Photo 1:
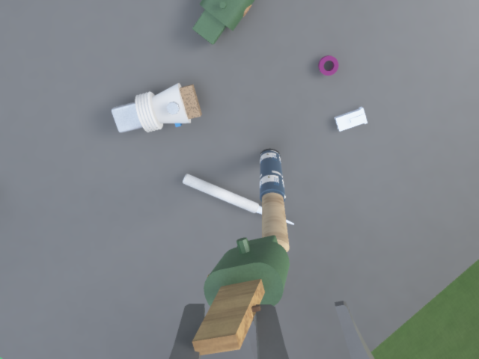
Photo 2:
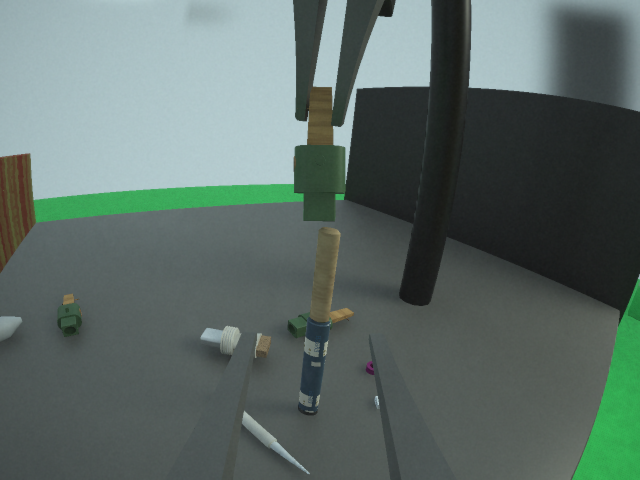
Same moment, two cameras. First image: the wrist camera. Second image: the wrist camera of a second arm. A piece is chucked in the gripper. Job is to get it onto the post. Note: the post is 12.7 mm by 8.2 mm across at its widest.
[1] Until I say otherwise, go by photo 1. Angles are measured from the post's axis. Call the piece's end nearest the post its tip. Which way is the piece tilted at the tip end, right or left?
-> Right
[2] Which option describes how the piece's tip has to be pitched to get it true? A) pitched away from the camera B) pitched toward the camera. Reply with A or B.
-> B
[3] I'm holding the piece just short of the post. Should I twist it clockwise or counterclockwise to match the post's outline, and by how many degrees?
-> Clockwise, 19.6 degrees.
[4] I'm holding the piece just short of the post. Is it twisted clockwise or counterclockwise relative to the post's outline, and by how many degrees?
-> Counterclockwise, 19.6 degrees.
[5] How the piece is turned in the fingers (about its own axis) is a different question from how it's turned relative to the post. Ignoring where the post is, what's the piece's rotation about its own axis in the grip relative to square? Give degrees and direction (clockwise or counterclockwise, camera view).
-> 16.9° counterclockwise
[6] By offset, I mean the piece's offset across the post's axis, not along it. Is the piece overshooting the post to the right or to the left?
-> left
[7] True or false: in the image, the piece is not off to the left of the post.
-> False
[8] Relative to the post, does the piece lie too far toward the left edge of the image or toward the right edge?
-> It lies too far toward the left edge.
